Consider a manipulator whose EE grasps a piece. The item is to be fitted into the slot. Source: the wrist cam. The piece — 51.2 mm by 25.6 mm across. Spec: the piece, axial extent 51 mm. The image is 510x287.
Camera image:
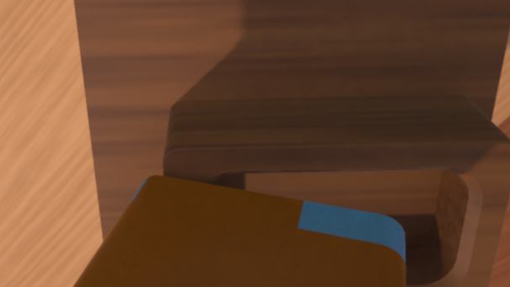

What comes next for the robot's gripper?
Swing the piece's tail end 18° right, pivoting on its leading end. Move the piece 14.3 mm right and 10.0 mm to the far side. Then push it straight in.
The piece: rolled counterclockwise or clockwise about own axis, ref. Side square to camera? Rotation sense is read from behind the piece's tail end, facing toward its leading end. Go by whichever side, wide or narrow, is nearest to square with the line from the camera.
counterclockwise
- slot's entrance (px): (334, 238)
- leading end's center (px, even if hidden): (264, 242)
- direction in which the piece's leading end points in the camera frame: [0.30, -0.41, 0.86]
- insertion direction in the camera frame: [-0.01, -0.38, 0.92]
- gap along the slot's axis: 8.2 mm
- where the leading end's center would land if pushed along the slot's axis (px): (260, 216)
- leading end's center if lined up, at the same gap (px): (343, 266)
